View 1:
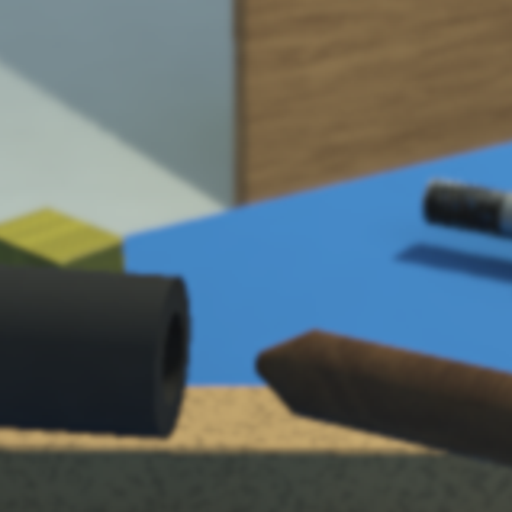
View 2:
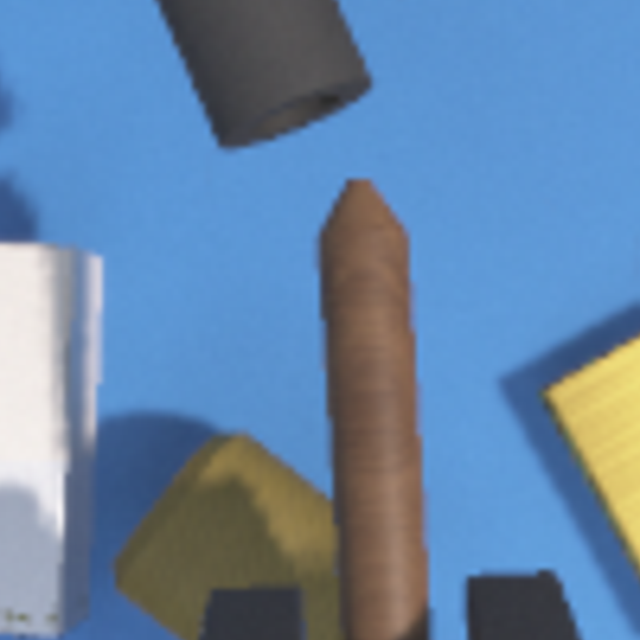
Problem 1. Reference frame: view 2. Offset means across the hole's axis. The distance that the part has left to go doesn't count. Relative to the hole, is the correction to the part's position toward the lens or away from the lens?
Toward the lens

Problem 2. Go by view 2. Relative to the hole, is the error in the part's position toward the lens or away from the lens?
Away from the lens

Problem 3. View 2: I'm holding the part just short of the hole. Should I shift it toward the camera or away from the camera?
I should shift it toward the camera.

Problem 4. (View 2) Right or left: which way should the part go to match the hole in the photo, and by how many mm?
Left, 3.0 mm

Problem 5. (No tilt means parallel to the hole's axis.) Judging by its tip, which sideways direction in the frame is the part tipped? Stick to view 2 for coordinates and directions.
Right

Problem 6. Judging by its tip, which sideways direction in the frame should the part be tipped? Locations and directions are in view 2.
Left

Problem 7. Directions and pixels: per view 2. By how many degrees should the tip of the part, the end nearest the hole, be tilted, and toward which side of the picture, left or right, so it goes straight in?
18.8° to the left
